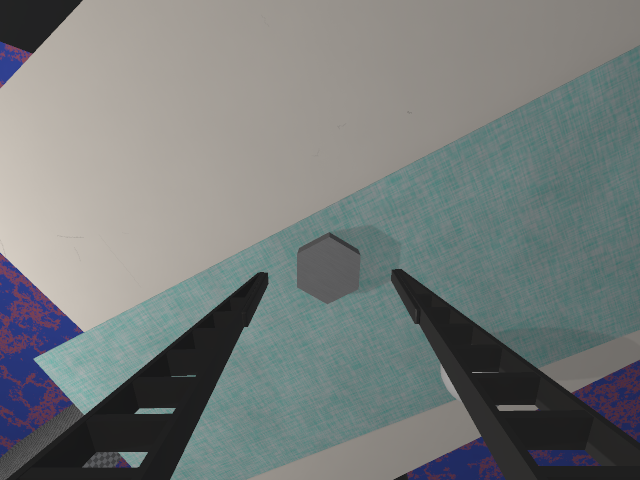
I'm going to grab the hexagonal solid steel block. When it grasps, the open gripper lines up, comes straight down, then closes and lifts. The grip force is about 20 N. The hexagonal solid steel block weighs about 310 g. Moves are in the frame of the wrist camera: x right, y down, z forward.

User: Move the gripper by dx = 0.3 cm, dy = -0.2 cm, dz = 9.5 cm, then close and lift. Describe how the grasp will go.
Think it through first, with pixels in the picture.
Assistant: Open fingertips: (292, 260) and (366, 259)
Their height above the table: 1.2 cm
Way in: clear.
The fingers overlap it by 0.5 cm from their tips.
Width at the pads: 5.1 cm
Once gripped, the pads press on it head-on.
Weight: about 310 g
Center of mass: (328, 268), 0.9 cm horizontally from the middle of where it's gripped
The pads can hold that.
Answer: It's held firmly, and lifts cleanly.

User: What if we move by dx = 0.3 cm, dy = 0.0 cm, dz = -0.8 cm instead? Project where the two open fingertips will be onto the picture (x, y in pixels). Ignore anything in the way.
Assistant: (270, 279) and (400, 277)

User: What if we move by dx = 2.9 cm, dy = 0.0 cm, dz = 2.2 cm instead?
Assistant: (324, 272) and (430, 270)
